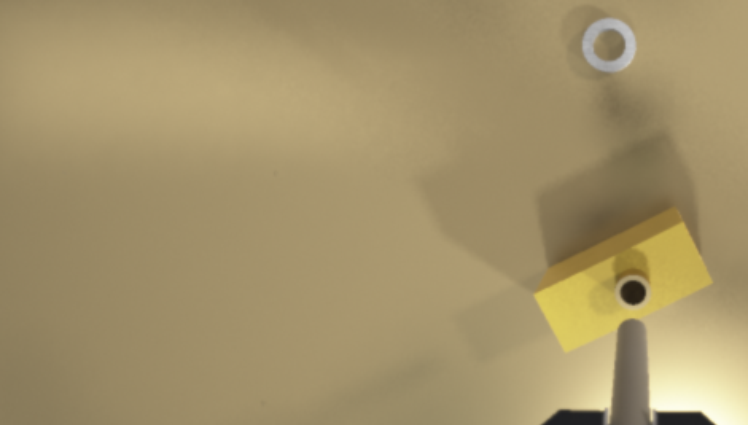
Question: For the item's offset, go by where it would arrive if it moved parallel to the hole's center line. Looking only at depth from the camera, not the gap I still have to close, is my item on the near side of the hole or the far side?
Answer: It's on the far side.
